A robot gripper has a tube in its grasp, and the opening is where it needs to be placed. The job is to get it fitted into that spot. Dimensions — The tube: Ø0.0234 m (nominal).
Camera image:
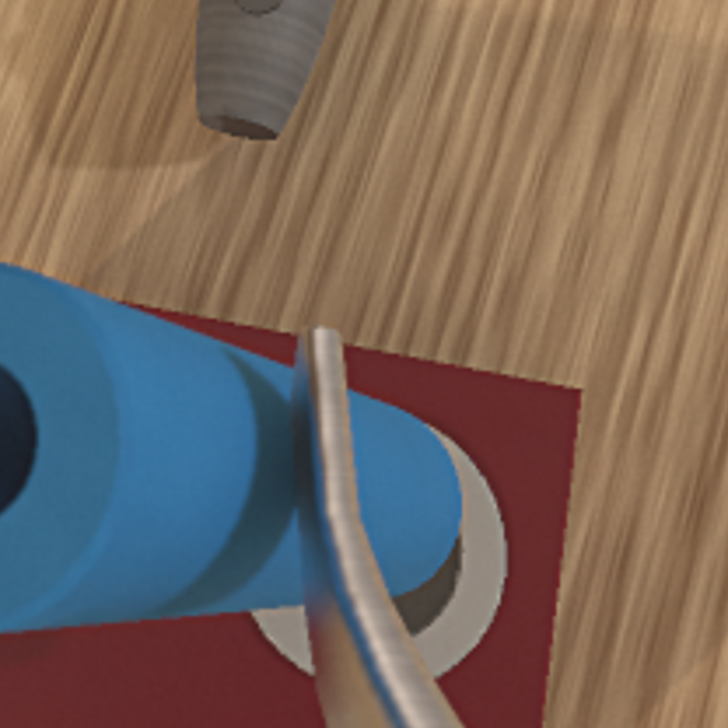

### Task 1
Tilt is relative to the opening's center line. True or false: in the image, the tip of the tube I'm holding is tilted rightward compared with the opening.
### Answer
True
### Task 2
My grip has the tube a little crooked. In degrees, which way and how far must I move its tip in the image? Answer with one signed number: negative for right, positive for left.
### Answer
12°
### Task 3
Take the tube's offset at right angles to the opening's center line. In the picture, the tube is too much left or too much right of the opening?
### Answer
Too much right
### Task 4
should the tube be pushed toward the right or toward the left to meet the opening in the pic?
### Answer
toward the left
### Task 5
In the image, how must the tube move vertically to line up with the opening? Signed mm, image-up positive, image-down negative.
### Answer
-5.2 mm
